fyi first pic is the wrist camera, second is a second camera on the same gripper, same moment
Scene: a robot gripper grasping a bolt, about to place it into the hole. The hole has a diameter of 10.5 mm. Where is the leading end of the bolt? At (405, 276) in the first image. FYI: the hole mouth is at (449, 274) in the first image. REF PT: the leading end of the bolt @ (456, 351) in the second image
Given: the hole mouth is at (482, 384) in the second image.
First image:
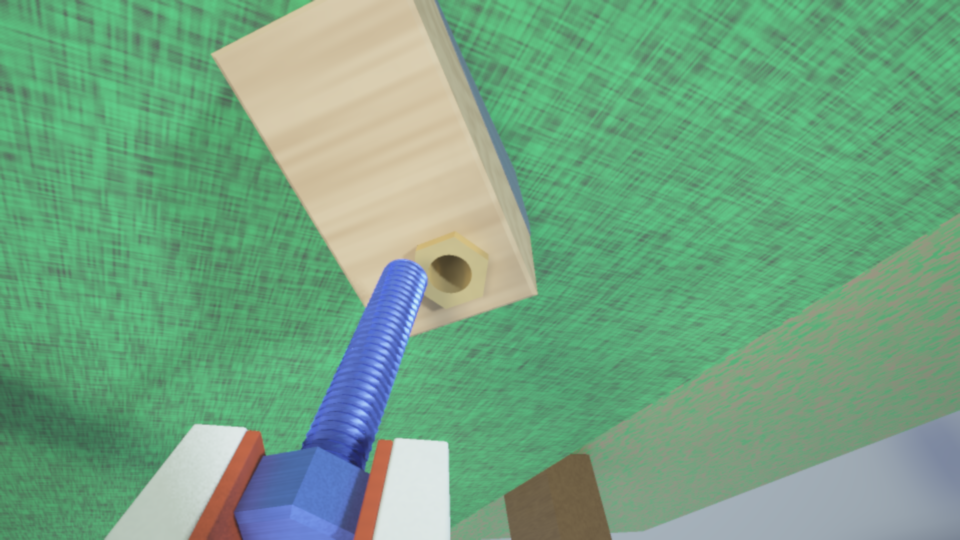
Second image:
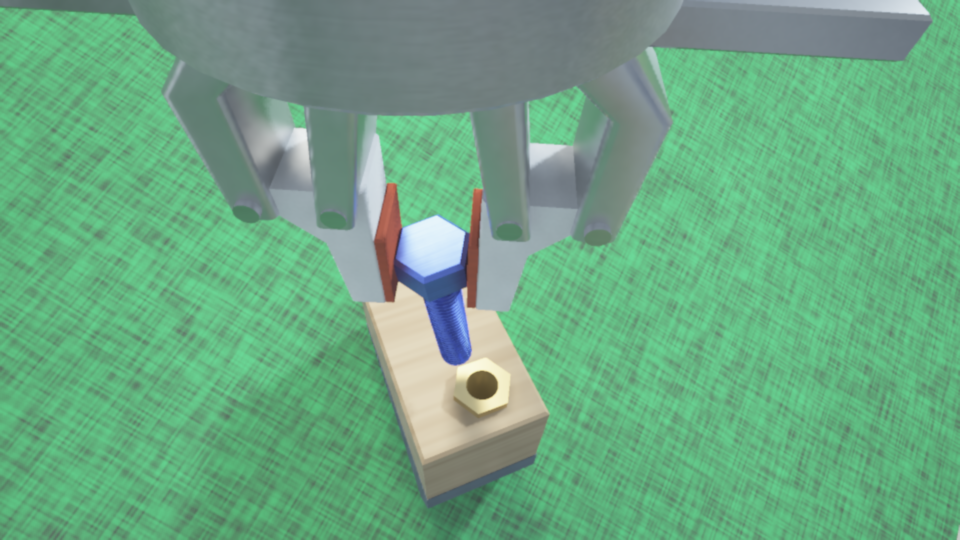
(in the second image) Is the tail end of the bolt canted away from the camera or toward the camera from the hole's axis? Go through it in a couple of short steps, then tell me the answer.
If it were straight, the bolt would be seen about 30° from end-on
It's seen about 23° from end-on
Its tail end leans 30 - 23 = 7° toward the camera, so its tip points away from the camera
So: Toward

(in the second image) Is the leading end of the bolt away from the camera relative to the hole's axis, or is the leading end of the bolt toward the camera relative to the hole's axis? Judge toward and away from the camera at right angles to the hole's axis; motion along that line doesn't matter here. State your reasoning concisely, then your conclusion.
The second image: tip at (456, 351), hole at (482, 384)
The first image: tip at (405, 276), hole at (449, 274)
Let g be the gap along the axis, d the offset away from the second image's camera, and s the offset to the right in the second image
s ≈ -8.7 mm
In the second image it looks 9.2 mm out along the axis: 0.45 g + 0.89 d + 0.05 s = 9.2
In the first image it looks 2.0 mm out along the axis: 0.49 g - 0.87 d - 0.11 s = 2.0
Solving: g = 11.3 mm, d = 5.1 mm
So: Away

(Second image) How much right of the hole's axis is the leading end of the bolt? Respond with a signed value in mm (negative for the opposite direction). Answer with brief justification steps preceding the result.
Tip at (456, 351), hole at (482, 384)
Gap along the axis ≈ 11.3 mm
Pushed straight in, it lands at (456, 368)
Its miss has a component of 26.9 px left
Scale that way ≈ 3.11 px/mm
Offset = 26.9 / 3.11 = 8.6 mm
So: -8.6

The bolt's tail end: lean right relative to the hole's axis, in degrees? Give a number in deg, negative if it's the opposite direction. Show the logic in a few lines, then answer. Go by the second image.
Tip at (456, 351)
50 mm back along its center line: (435, 265)
If it were straight, that would be at (457, 243)
The difference has a component of 19.6 px left
At about 4.36 px/mm, that's 19.6 / 4.36 = 4.5 mm
Its tail end leans asin(4.5 / 50) = 5° that way, so its tip points right
So: -5

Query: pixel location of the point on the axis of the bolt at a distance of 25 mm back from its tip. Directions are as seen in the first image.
(372, 360)

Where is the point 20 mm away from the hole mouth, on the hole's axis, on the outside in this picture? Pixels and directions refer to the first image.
(442, 321)

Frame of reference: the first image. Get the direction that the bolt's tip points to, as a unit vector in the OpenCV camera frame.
[0.13, -0.58, 0.80]

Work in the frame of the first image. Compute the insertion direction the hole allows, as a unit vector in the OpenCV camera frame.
[0.04, -0.48, 0.88]

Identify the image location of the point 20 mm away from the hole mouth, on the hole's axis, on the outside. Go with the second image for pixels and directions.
(485, 353)

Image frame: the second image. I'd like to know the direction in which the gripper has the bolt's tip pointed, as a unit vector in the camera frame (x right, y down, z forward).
[0.07, 0.52, 0.85]

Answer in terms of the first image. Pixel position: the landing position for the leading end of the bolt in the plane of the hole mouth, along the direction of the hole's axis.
(413, 253)
